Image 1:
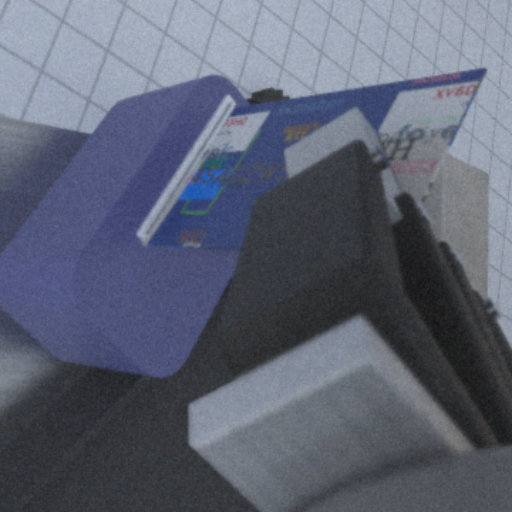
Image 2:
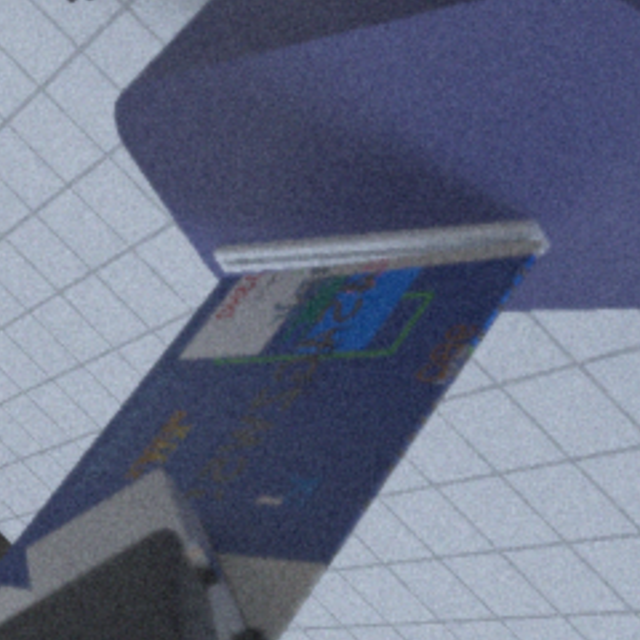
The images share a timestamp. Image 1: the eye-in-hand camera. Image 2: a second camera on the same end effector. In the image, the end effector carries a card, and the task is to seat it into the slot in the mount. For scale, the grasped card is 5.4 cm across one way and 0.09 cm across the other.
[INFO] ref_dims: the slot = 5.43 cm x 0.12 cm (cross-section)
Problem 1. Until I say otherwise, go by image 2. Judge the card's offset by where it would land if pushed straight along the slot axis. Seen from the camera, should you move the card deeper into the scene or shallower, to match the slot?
Deeper
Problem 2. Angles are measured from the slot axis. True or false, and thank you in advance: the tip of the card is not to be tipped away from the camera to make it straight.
True
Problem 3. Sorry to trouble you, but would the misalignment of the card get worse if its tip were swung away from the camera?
Yes
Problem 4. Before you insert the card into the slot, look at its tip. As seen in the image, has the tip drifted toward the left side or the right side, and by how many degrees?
The left side, 3 degrees
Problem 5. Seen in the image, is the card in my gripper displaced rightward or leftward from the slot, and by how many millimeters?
Rightward, 1.7 mm
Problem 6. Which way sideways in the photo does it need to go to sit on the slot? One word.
left
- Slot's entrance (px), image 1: (191, 164)
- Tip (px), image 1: (191, 172)
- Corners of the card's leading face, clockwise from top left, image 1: (233, 110), (234, 112), (145, 241), (143, 239)
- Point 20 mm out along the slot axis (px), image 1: (238, 157)
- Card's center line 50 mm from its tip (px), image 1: (316, 164)
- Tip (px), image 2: (366, 262)
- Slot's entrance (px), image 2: (356, 254)
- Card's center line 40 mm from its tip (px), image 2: (216, 465)
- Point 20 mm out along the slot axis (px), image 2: (276, 349)
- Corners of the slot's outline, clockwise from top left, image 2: (226, 259), (514, 239), (519, 246), (230, 265)
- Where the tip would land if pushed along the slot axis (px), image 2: (375, 251)
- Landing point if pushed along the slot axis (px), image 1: (186, 173)
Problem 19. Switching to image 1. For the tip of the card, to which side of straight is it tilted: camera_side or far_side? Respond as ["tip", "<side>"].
["tip", "far_side"]
